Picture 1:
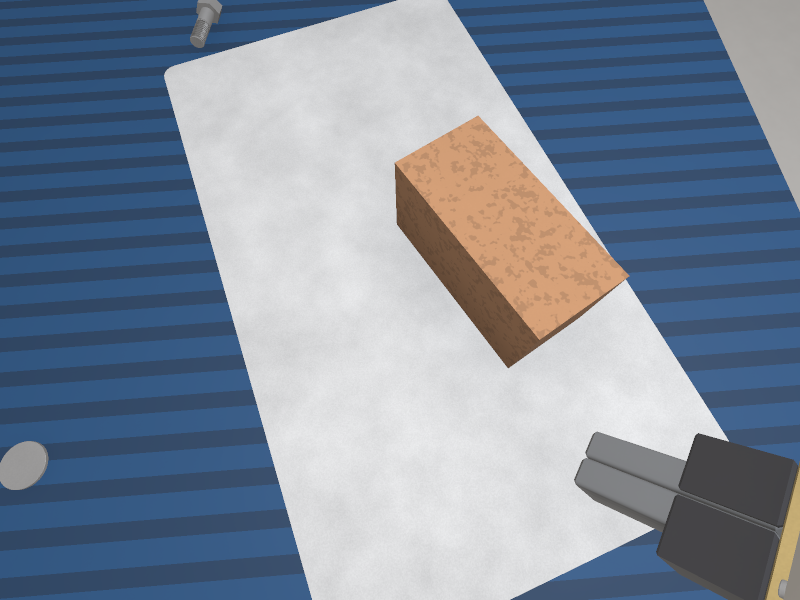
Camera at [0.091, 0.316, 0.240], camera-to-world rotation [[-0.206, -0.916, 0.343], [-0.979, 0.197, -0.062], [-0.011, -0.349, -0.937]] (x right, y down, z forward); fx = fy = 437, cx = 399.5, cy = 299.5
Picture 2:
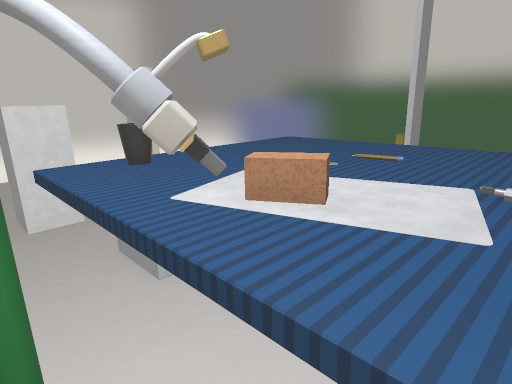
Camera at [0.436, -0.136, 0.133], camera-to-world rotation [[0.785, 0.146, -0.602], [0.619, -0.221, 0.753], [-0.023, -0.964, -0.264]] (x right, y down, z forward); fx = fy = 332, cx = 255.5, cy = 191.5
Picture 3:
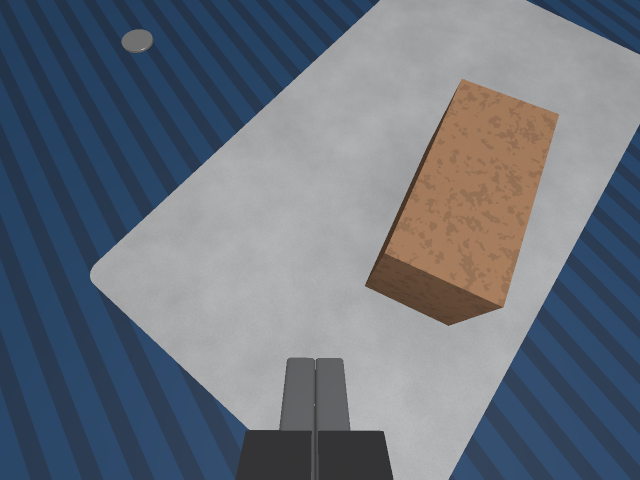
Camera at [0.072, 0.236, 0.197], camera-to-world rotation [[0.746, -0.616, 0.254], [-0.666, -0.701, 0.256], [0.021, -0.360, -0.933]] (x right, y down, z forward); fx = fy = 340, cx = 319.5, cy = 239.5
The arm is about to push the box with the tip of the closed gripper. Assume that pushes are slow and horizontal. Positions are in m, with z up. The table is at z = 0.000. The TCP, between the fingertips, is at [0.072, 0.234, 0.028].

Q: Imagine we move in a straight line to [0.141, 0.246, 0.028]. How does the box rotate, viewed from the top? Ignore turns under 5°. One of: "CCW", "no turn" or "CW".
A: no turn

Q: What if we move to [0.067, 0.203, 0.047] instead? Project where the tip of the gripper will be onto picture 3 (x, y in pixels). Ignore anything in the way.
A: [357, 448]
